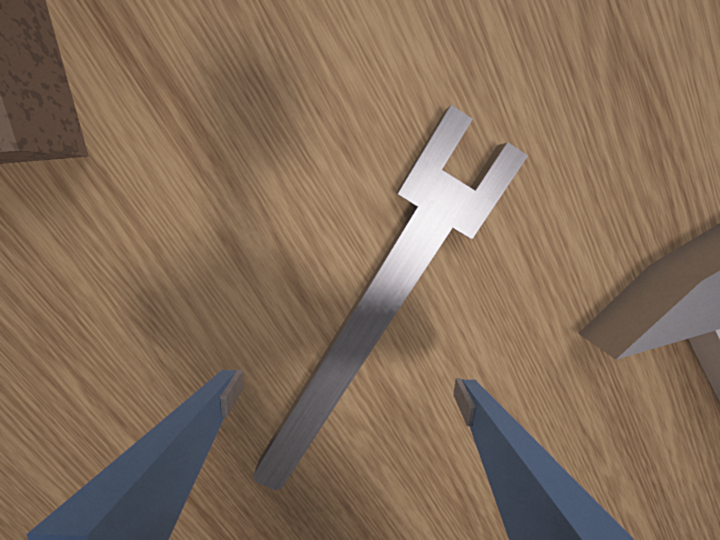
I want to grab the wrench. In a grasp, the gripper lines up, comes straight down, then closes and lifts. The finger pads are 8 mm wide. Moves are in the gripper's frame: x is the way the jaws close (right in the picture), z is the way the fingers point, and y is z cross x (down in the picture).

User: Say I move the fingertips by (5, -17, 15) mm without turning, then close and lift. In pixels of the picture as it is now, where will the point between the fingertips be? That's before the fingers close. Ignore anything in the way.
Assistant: (364, 326)

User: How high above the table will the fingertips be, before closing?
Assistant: 18 mm

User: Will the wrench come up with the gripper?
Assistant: No
